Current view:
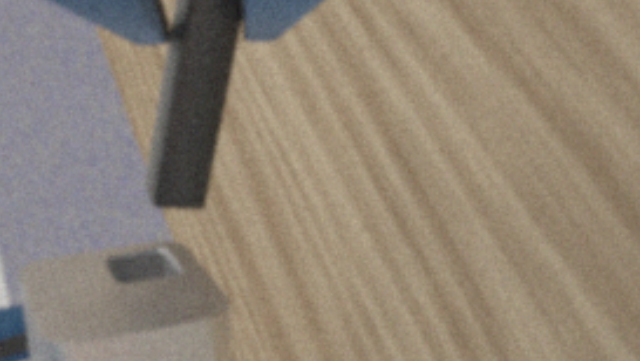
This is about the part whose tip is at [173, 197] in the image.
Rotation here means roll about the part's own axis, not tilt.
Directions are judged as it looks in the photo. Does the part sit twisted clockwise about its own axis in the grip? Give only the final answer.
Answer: No
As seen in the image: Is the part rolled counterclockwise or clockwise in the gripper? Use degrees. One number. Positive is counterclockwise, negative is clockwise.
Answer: +17
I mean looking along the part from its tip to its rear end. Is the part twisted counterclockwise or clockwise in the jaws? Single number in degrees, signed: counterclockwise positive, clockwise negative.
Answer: -17
